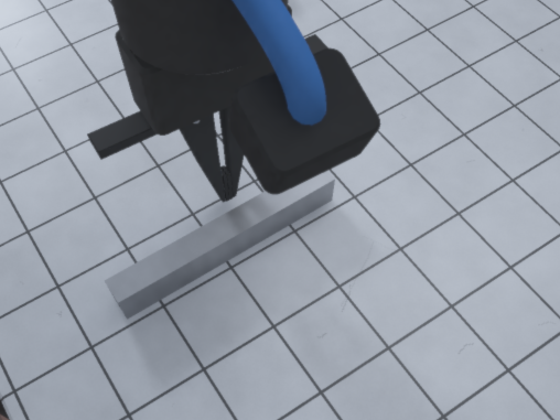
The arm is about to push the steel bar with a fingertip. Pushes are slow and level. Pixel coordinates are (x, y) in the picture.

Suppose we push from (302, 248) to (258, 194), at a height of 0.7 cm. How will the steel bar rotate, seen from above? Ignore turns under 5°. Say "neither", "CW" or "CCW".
CCW
